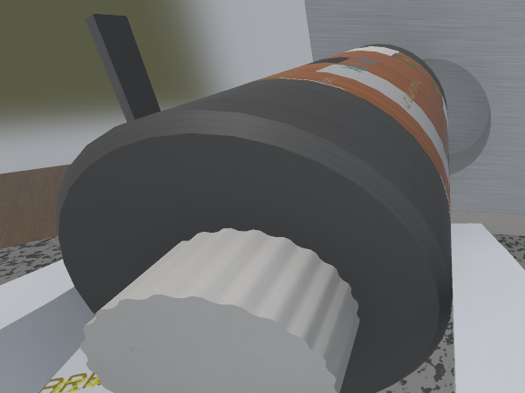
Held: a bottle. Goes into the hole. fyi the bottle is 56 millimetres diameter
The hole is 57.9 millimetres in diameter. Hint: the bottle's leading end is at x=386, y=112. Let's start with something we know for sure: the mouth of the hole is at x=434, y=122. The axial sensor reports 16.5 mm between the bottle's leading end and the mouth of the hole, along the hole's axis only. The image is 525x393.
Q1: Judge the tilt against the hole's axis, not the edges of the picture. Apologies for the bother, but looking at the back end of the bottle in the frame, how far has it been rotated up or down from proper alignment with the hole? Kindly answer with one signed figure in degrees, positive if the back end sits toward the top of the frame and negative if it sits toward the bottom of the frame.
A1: -4°
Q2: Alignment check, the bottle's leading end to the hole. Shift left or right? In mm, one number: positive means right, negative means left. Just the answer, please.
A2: 19.7
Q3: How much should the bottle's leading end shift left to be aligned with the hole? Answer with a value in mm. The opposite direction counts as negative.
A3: -19.7
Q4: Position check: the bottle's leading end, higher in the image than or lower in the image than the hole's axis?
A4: higher
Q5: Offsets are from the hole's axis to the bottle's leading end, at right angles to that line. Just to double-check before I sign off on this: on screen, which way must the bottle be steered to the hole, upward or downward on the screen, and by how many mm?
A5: Downward, 6.8 mm
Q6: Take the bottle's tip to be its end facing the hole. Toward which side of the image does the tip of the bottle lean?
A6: Left
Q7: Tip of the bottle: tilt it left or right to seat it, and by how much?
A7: Right by 5°
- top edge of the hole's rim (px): x=432, y=58
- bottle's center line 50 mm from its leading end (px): x=364, y=148
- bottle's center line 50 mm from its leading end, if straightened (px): x=348, y=136
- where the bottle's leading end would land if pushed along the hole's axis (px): x=395, y=107
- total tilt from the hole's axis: 7°
